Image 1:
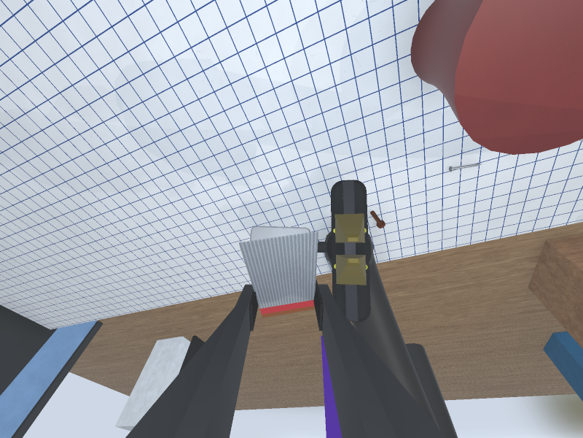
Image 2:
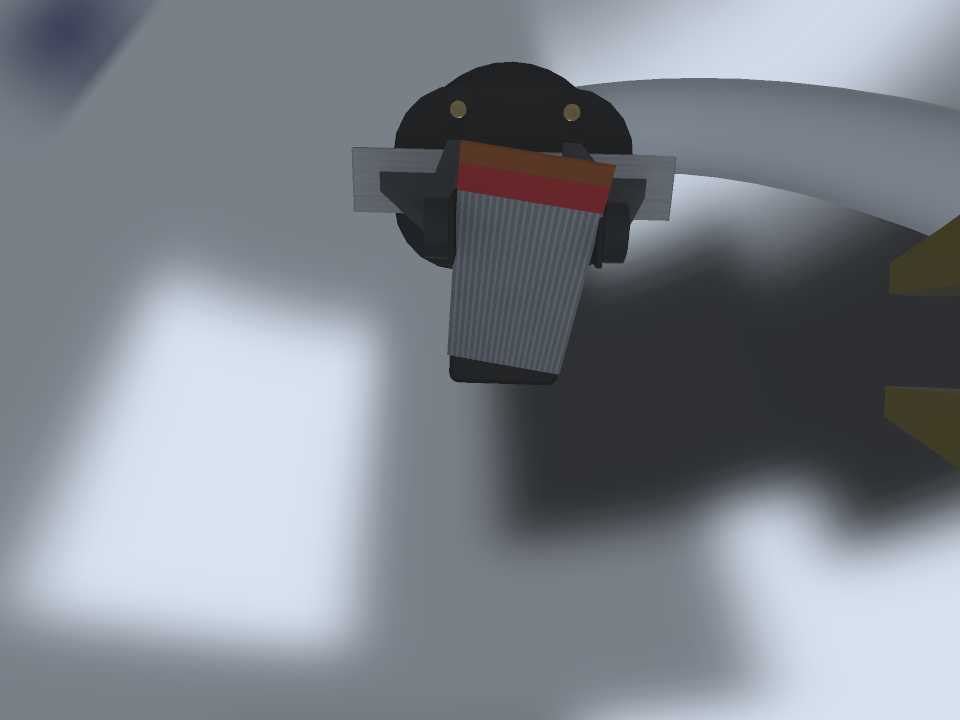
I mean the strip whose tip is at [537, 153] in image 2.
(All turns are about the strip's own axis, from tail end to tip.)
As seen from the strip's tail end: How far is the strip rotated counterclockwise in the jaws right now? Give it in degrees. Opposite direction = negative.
+8
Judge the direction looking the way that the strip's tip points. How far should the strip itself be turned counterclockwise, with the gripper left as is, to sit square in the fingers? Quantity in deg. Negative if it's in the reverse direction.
-8
